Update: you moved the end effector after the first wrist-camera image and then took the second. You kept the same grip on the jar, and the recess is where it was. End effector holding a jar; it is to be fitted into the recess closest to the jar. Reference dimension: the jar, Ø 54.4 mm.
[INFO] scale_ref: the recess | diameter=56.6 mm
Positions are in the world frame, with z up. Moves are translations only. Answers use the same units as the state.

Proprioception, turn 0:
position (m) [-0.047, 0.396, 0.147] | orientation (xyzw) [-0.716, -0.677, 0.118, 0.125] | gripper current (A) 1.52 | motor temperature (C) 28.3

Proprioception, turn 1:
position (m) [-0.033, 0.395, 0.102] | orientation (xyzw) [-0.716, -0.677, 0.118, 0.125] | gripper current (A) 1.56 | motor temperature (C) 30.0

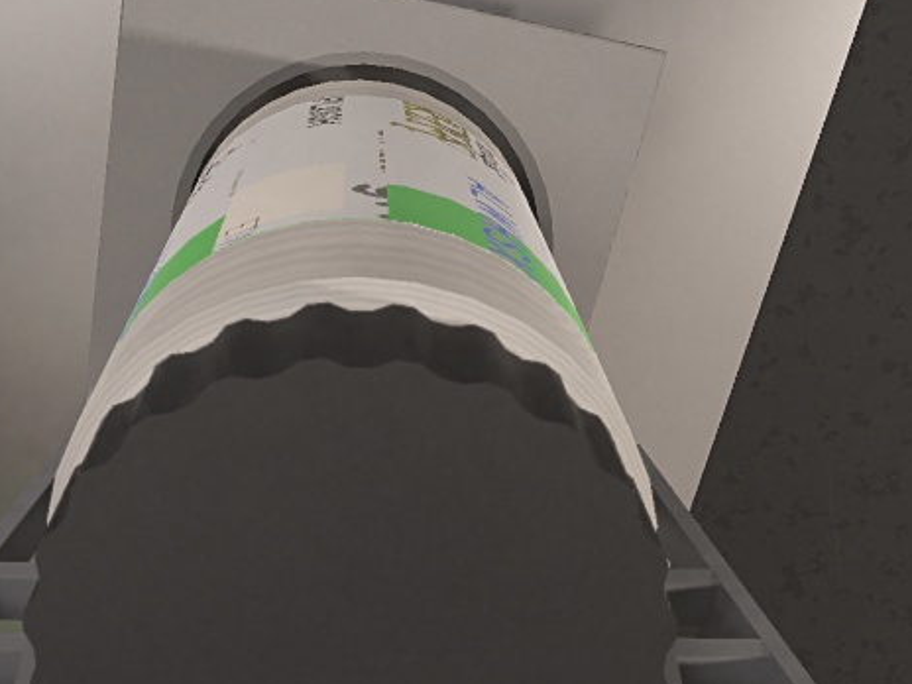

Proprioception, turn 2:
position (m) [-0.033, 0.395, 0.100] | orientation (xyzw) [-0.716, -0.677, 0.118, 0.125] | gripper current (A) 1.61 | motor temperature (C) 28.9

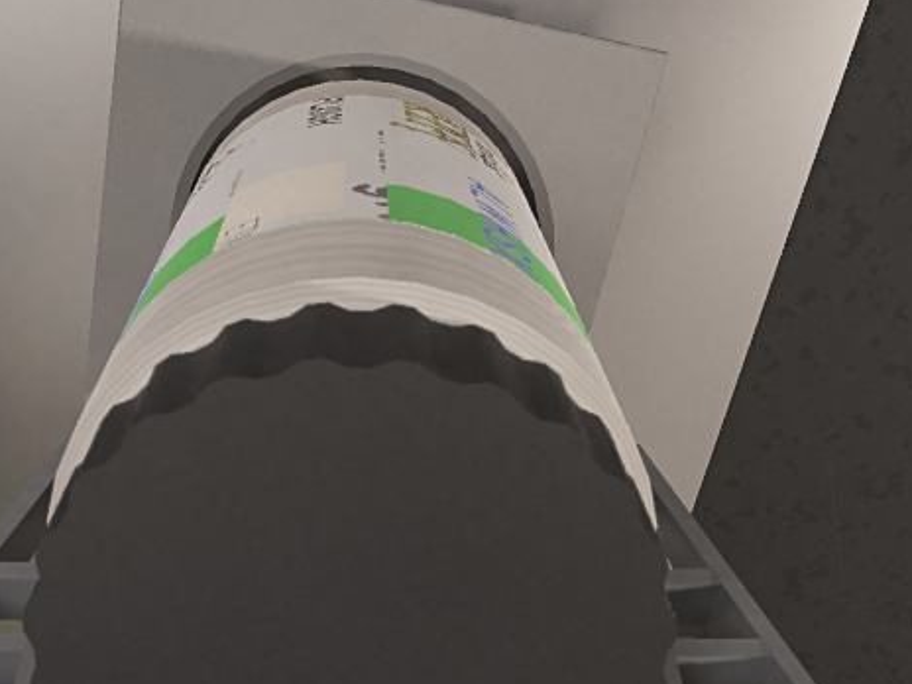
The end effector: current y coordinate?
0.395 m
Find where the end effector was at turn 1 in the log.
[-0.033, 0.395, 0.102]
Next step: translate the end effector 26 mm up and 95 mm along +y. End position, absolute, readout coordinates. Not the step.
[-0.033, 0.490, 0.126]
